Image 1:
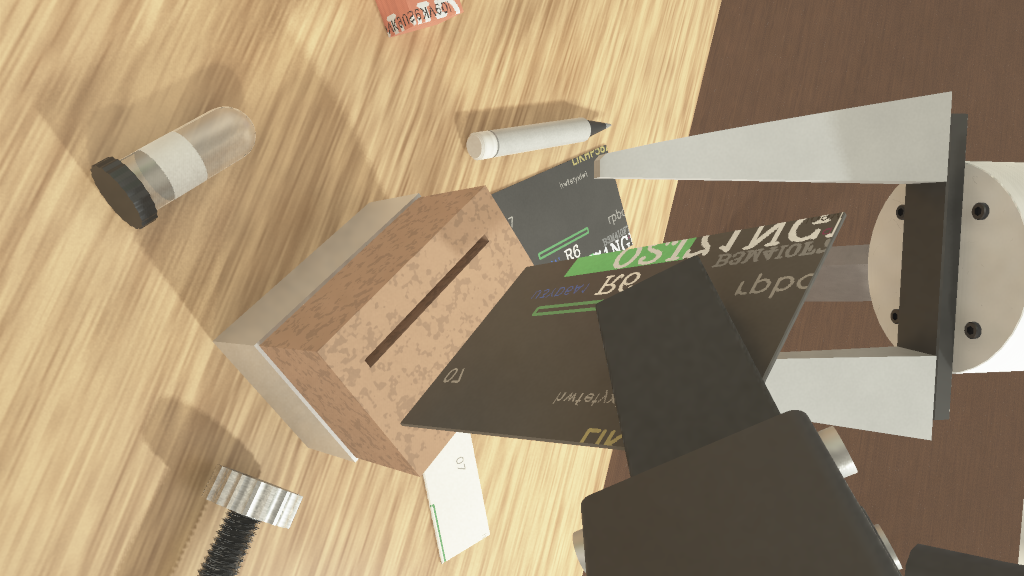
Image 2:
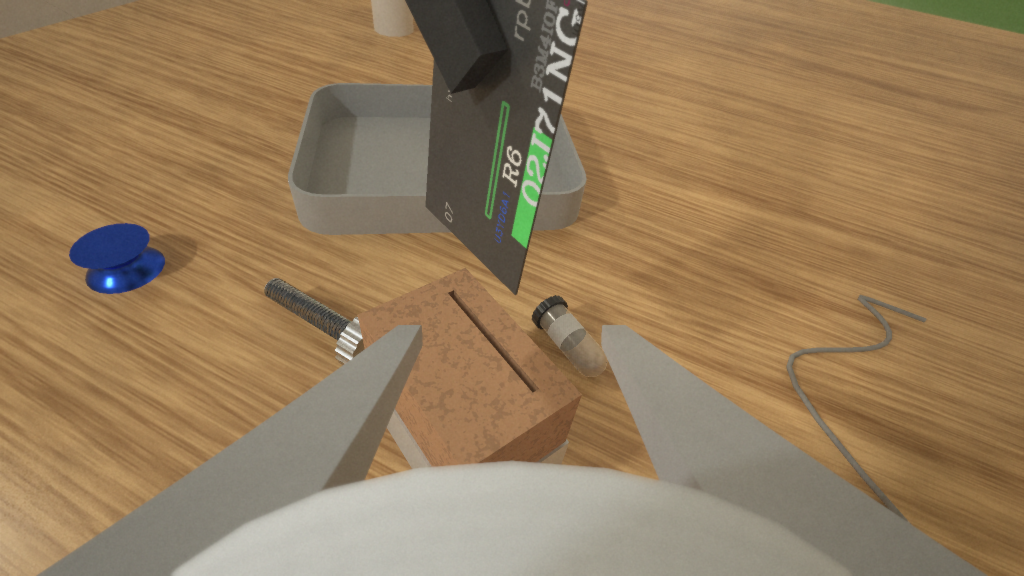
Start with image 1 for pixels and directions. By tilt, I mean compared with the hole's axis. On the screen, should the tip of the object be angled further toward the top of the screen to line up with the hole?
Yes
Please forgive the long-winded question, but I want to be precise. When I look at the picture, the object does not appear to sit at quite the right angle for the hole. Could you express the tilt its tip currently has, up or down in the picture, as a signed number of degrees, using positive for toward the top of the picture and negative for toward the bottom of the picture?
-4°
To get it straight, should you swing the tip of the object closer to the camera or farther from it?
closer
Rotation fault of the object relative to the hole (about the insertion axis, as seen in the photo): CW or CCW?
CCW
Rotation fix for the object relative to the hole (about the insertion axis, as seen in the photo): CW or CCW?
CW
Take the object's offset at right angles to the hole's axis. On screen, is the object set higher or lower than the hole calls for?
lower
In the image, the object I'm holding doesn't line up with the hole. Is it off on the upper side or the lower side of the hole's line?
lower
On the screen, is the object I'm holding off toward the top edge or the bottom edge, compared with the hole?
bottom
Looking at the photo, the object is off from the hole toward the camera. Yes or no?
Yes
